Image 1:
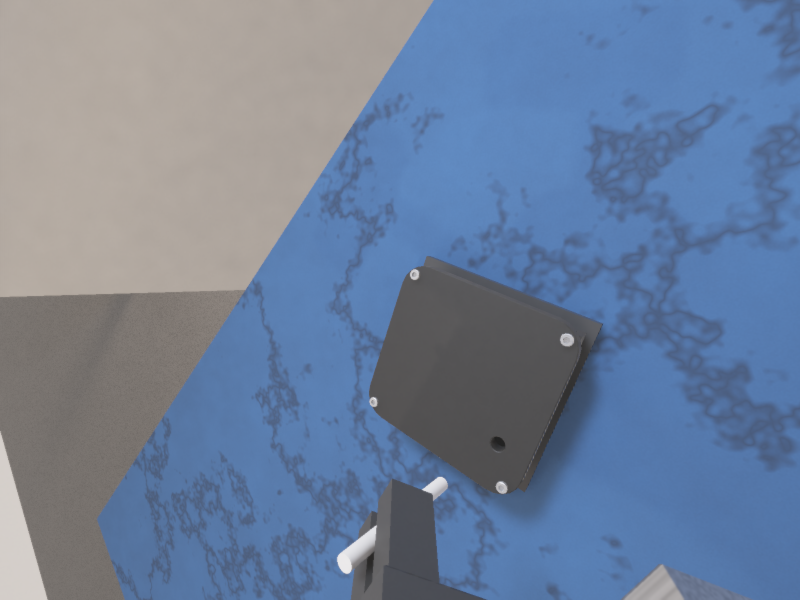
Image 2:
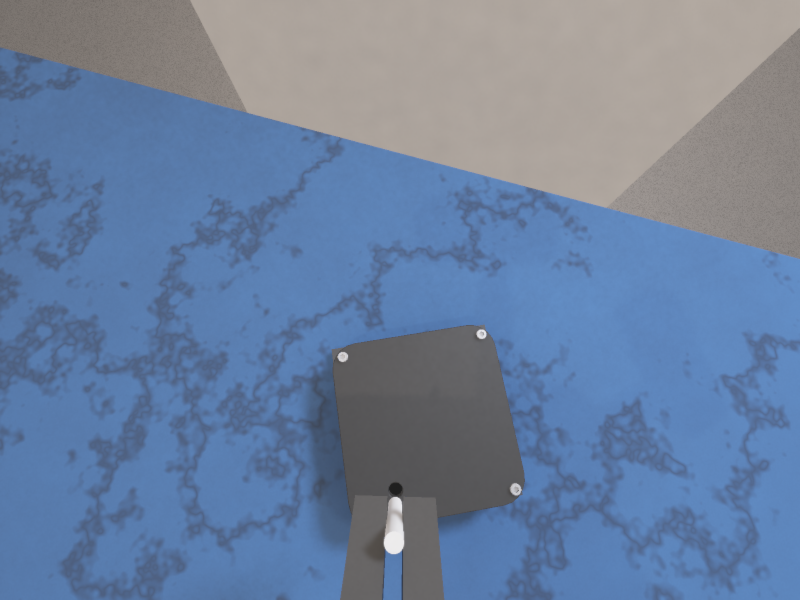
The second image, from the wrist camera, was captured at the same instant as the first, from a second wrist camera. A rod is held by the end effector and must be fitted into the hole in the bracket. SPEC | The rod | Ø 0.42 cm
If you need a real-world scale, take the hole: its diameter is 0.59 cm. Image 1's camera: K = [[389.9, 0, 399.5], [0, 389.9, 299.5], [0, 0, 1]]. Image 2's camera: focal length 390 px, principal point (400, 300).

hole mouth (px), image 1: (497, 444)
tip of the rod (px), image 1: (441, 483)
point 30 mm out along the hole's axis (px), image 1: (467, 477)
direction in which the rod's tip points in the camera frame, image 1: [0.58, -0.02, 0.81]
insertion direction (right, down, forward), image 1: [0.54, -0.05, 0.84]
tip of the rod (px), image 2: (395, 504)
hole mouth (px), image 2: (395, 490)
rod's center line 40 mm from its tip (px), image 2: (394, 538)
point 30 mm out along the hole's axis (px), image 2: (395, 509)
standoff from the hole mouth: 4.15 cm
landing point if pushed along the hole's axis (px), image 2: (395, 479)
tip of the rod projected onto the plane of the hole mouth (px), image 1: (488, 437)
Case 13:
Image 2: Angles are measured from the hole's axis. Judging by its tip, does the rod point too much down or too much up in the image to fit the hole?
down
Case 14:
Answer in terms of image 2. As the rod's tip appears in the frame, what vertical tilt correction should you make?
Tip tilted up
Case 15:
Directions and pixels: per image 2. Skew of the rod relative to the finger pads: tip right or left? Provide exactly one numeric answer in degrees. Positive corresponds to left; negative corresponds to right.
0
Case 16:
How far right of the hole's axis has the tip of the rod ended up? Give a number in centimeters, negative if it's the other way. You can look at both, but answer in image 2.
-0.01
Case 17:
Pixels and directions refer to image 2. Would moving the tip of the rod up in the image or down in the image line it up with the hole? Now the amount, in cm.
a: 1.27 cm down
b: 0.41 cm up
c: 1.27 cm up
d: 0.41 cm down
d
